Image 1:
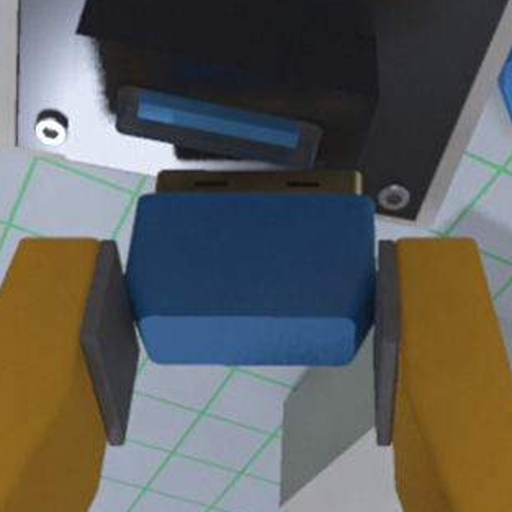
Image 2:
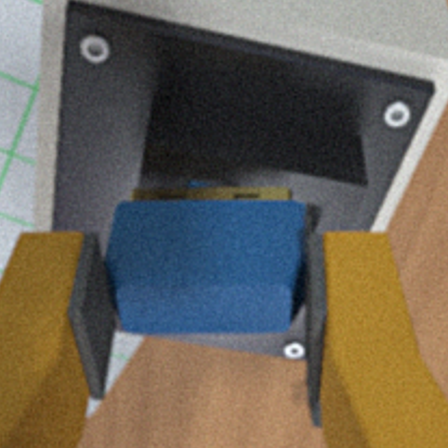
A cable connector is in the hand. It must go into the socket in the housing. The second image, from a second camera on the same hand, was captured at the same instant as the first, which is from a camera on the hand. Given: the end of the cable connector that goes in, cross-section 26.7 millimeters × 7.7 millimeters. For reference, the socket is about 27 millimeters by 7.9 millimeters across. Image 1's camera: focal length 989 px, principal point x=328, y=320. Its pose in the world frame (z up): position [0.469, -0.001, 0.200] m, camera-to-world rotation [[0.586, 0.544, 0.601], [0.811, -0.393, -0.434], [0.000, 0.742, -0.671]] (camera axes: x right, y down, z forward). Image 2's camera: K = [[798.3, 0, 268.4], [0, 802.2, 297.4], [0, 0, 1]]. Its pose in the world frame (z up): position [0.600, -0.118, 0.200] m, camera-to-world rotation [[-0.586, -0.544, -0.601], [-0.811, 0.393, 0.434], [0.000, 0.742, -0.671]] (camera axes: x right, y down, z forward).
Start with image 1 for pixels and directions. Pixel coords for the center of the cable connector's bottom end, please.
x=260, y=189

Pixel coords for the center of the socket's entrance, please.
x=218, y=129

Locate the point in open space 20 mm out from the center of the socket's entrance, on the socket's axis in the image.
x=206, y=232

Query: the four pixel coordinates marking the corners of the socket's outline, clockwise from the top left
x=119, y=84, x=324, y=126, x=310, y=171, x=113, y=133

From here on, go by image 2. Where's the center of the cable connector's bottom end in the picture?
x=212, y=205

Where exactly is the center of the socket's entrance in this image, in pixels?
x=246, y=208

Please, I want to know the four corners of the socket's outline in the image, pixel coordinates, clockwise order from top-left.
x=174, y=177, x=325, y=206, x=312, y=238, x=167, y=211

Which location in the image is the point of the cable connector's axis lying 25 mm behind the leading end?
x=205, y=309

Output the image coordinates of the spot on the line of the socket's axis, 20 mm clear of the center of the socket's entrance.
x=243, y=292

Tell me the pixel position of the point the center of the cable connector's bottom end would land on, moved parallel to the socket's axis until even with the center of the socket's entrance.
x=213, y=184

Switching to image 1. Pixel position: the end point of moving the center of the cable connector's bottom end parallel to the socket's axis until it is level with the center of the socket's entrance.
x=262, y=163

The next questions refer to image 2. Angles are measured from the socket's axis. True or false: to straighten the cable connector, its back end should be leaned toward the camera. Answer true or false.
false

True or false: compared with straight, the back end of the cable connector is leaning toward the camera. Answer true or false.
true

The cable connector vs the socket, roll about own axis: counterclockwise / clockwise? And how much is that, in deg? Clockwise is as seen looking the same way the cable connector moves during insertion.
counterclockwise, 14 deg

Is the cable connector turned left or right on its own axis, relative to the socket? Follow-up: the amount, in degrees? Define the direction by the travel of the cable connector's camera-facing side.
left, 14 deg

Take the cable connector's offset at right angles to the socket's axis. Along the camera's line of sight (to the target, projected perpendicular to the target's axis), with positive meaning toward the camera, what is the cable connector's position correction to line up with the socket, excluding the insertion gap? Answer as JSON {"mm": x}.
{"mm": -5}

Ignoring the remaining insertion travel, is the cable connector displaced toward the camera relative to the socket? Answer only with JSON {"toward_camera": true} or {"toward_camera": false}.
{"toward_camera": true}

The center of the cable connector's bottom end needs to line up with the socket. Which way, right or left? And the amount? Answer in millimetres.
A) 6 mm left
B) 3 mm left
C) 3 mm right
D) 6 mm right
D
